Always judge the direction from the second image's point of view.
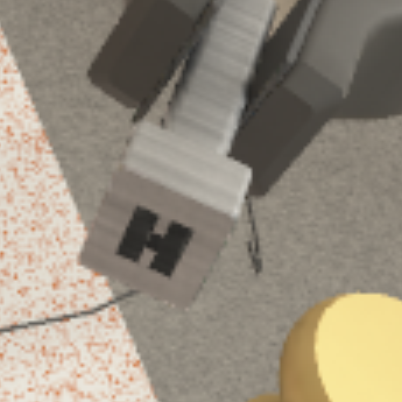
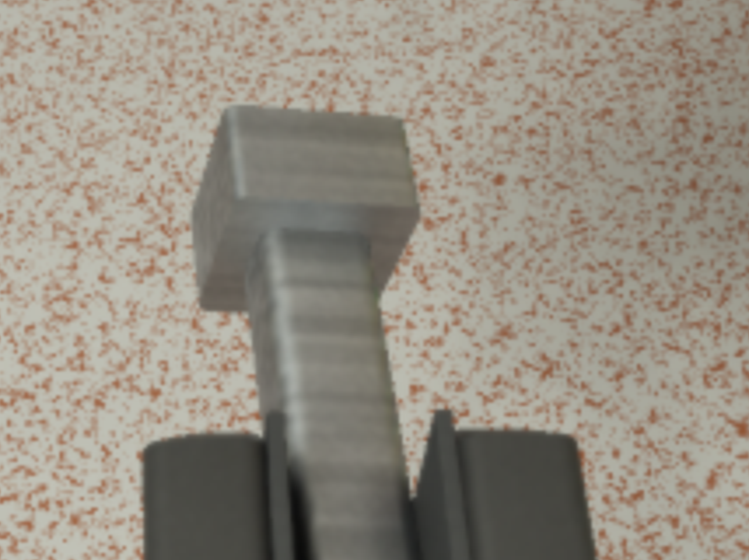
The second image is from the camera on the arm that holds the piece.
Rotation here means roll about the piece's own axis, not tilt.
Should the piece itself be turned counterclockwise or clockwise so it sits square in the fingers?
Counterclockwise
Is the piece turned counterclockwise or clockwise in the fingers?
Clockwise
